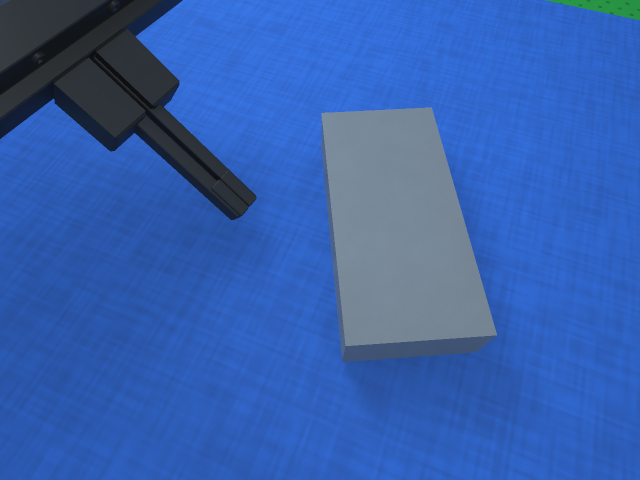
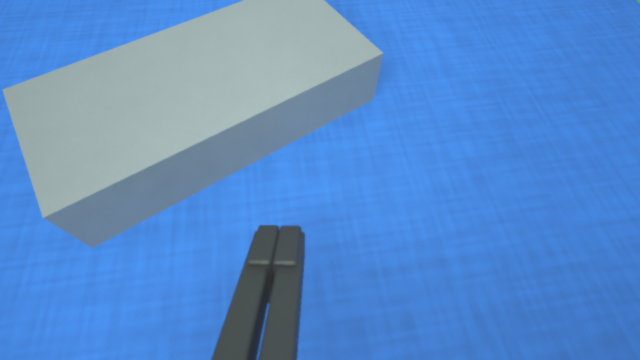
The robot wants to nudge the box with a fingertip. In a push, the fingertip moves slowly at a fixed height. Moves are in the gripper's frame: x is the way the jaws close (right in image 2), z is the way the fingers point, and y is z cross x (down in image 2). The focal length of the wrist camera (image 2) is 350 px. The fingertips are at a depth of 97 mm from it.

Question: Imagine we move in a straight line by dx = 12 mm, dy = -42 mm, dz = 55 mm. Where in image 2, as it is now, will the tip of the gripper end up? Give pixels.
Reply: (325, 68)

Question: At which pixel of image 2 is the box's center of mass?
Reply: (210, 95)

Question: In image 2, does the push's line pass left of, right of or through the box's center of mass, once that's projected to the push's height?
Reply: Right of it

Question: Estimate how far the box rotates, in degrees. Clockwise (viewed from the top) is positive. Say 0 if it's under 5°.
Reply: -15
